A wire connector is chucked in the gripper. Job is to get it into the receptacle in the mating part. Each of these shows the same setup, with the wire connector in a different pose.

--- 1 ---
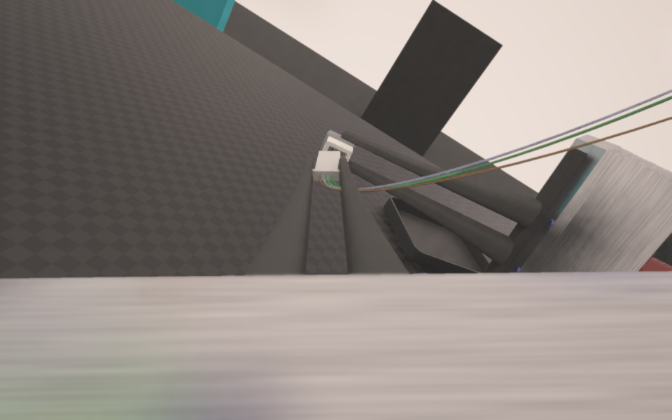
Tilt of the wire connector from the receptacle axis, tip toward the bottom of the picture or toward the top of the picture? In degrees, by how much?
up, 8°
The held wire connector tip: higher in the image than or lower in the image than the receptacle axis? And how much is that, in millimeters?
higher, 4 mm
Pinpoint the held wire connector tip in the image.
[329, 154]

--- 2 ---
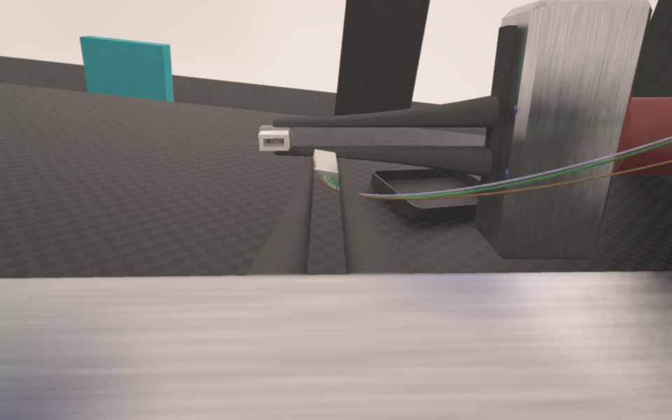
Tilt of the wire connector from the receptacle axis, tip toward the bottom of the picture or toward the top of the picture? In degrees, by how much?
up, 10°
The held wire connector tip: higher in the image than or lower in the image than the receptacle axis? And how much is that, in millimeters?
lower, 5 mm
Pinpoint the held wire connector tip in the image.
[324, 154]
